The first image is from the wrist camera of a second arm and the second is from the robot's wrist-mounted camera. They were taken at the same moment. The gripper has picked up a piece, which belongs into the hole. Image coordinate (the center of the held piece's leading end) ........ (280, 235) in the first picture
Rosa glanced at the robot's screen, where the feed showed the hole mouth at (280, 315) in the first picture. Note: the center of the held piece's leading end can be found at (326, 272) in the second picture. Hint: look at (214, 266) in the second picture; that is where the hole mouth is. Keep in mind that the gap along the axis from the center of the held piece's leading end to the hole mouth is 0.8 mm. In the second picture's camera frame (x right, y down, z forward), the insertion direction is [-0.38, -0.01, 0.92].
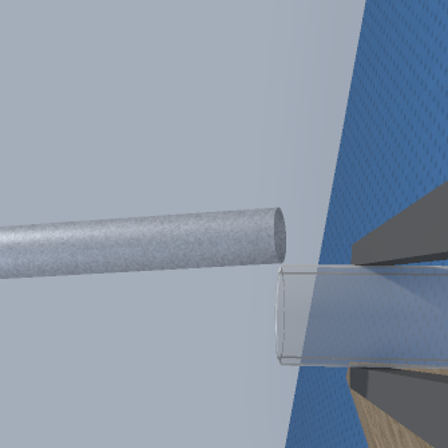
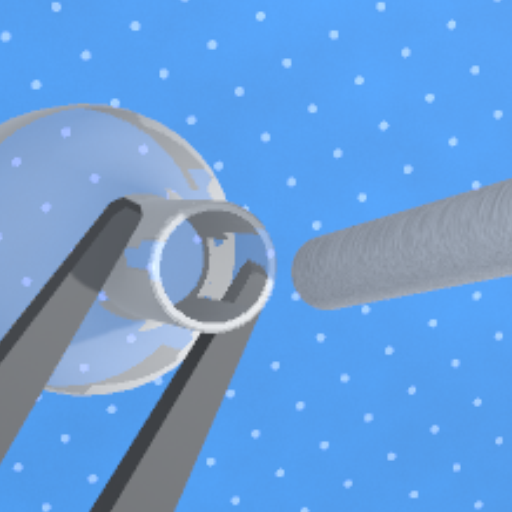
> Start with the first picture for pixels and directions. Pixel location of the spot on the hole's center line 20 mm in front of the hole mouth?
(167, 313)
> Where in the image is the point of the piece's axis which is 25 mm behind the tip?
(148, 243)
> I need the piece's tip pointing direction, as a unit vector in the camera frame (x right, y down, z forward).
[0.97, -0.04, -0.23]
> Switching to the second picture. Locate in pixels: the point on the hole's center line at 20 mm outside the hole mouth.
(263, 273)
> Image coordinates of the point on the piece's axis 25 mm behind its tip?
(398, 255)
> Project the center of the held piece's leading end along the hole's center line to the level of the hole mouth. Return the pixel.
(324, 272)
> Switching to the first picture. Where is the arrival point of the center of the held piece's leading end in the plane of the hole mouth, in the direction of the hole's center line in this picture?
(284, 235)
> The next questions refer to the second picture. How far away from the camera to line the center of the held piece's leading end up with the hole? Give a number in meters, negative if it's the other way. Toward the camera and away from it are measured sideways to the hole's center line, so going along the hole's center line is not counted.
-0.0154
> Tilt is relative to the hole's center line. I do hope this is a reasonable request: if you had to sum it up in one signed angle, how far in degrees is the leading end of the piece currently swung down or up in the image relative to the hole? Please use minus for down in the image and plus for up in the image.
-7°
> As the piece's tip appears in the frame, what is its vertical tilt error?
Tip tilted down
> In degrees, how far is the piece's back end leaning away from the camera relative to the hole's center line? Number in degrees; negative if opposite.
-1
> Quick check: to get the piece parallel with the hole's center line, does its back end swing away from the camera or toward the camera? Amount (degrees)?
away, 1°
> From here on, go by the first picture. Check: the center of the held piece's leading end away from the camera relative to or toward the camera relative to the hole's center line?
away
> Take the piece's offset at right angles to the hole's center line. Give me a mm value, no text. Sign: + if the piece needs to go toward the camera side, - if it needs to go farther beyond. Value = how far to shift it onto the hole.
6.4
